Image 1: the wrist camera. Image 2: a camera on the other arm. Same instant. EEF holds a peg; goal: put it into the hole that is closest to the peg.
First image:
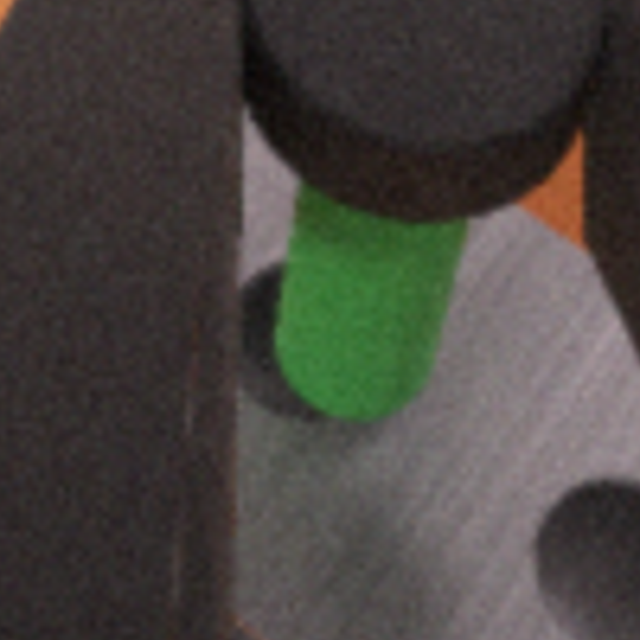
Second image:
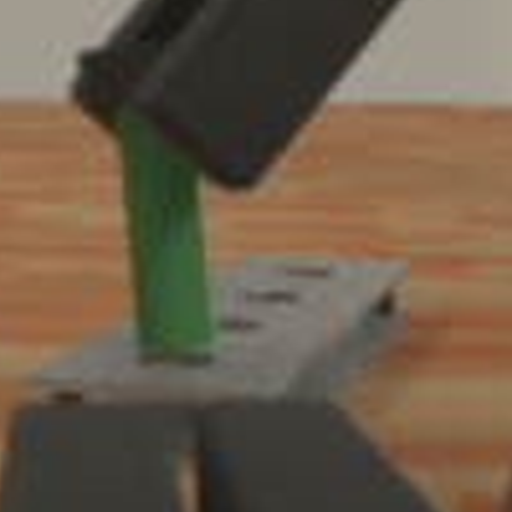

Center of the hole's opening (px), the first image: (306, 336)
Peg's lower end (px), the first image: (355, 341)
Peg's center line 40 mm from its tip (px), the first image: (413, 56)
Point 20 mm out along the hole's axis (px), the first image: (311, 227)
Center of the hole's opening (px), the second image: (175, 359)
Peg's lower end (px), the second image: (174, 343)
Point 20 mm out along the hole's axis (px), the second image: (175, 235)
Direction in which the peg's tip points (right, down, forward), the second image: [0.09, 1.00, 0.03]
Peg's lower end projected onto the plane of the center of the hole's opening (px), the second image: (174, 354)
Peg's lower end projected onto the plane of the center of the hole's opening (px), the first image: (354, 349)
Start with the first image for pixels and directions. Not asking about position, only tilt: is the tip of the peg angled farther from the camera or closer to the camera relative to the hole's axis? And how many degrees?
Closer, 4°
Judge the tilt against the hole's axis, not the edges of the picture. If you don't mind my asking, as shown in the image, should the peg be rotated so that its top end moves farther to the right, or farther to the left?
Its top end should move 3° farther to the left.
